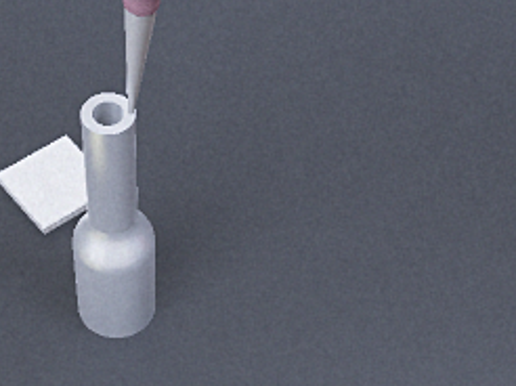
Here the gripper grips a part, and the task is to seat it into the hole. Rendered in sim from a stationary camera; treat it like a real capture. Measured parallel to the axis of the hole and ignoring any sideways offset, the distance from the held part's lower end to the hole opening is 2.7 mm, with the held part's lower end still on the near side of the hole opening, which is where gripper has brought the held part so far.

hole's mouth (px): (108, 113)
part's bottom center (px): (131, 112)
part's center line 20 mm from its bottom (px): (134, 71)
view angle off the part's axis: 35°
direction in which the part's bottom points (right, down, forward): [-0.09, 0.45, 0.89]
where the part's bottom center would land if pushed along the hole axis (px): (131, 118)
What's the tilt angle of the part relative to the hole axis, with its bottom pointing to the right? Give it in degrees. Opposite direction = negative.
-4
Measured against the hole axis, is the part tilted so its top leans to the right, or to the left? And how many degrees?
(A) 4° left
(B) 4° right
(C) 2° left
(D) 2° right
B
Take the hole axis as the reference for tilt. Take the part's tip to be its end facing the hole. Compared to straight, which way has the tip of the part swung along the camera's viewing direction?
Away from the camera
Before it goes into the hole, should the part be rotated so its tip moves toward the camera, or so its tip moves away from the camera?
It should be rotated so its tip moves toward the camera.
